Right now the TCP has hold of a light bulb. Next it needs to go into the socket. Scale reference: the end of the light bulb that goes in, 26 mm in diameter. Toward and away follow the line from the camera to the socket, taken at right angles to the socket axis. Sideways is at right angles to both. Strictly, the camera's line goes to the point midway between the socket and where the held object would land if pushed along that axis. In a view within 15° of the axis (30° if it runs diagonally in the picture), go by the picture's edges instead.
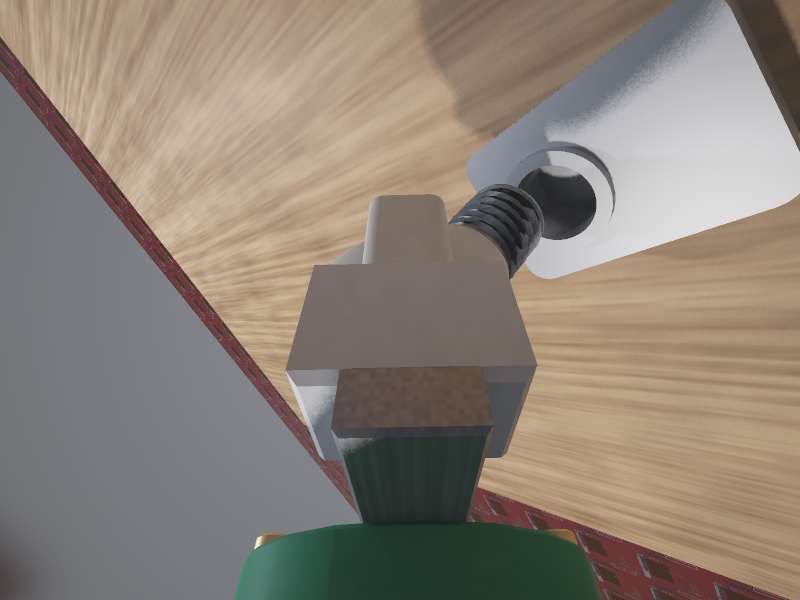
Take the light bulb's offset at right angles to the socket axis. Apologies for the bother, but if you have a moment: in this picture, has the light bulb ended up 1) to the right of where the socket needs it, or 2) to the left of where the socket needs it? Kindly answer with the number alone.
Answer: 2
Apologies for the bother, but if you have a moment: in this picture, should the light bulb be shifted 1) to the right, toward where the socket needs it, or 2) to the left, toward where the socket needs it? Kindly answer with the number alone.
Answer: 1
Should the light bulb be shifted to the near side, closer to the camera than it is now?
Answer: Yes
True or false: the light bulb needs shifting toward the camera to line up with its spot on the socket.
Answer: True
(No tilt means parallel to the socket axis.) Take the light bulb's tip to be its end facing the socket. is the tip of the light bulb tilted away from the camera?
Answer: no
